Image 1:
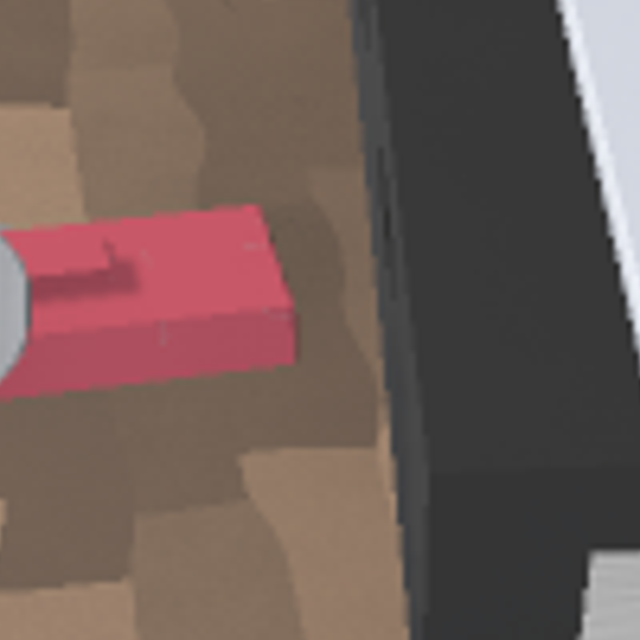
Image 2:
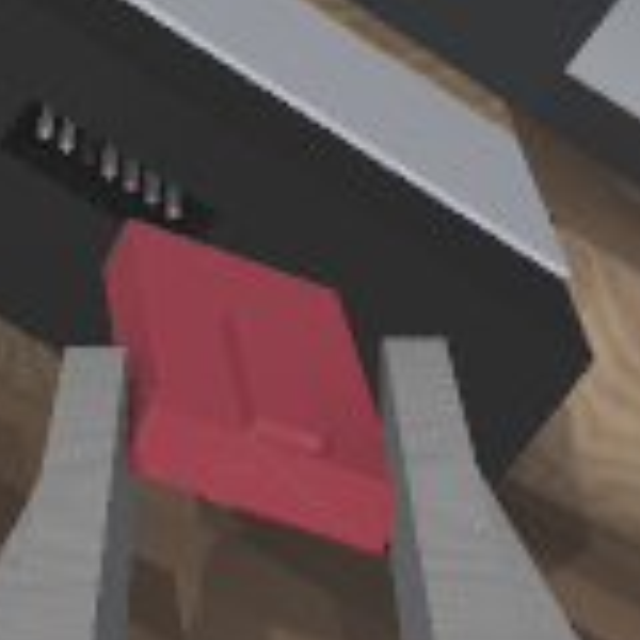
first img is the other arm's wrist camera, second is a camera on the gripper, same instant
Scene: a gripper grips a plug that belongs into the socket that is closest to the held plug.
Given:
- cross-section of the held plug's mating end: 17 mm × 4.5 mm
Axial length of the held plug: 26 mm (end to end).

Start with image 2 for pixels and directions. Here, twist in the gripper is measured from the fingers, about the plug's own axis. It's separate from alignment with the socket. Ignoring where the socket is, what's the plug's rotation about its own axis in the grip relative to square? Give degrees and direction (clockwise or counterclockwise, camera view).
27° clockwise

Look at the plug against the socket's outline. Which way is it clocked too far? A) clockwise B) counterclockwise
B

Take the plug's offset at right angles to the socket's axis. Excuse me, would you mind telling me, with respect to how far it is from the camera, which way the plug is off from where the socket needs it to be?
Too far from the camera

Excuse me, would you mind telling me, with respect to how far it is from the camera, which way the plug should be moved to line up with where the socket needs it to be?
Nearer the camera

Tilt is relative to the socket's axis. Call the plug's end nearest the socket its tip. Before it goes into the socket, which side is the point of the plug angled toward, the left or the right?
It's angled toward the left.

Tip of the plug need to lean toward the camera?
No

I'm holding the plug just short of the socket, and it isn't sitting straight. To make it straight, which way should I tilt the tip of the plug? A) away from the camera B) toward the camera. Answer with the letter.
A

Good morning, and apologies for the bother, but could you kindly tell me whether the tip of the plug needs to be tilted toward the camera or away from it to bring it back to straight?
Away

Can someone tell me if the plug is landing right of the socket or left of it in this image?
It's landing right of it.

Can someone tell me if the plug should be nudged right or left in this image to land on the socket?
It should be nudged left.

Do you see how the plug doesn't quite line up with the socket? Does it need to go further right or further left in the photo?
It needs to go further left.
